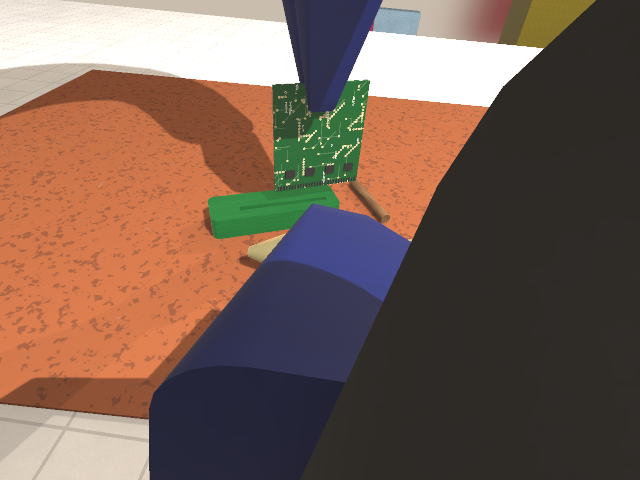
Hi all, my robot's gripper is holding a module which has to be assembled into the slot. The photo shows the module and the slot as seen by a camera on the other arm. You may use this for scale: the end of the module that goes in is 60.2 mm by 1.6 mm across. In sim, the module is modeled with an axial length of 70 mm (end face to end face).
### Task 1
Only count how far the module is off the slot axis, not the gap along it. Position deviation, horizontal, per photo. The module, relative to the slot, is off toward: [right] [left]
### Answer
Right
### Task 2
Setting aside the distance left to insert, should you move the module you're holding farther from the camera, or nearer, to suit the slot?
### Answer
Nearer
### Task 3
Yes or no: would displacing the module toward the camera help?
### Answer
Yes
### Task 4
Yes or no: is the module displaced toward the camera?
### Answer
No
